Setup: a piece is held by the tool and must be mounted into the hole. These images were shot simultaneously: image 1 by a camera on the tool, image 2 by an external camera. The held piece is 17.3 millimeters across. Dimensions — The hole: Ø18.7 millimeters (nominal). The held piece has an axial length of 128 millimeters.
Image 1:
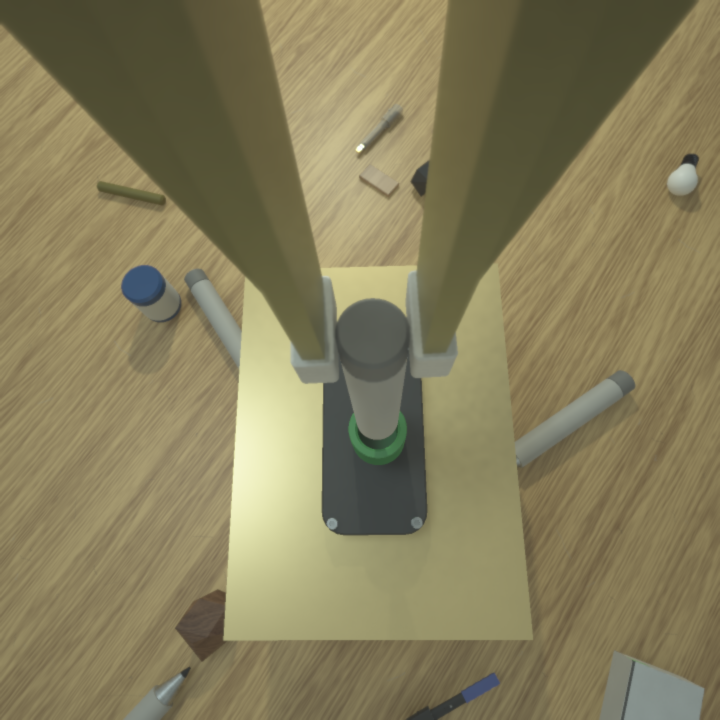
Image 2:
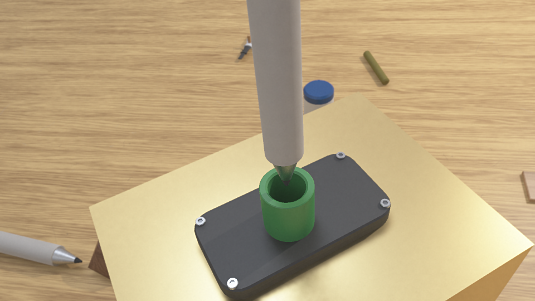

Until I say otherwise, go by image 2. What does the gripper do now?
It's lined up and straight, so guide it straight in.
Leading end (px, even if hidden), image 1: [377, 428]
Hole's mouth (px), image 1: [377, 428]
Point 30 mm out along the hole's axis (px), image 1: [377, 415]
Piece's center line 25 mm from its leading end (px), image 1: [377, 417]
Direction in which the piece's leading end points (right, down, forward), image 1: [0.04, 0.29, 0.95]
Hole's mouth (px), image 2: [286, 185]
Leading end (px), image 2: [286, 184]
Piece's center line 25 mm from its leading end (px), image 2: [283, 148]
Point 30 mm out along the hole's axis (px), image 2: [283, 141]
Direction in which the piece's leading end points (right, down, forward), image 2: [0.08, 0.69, 0.72]
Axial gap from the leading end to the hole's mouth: 1 mm
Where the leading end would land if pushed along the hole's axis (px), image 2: [286, 185]
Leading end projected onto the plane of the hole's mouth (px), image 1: [377, 428]
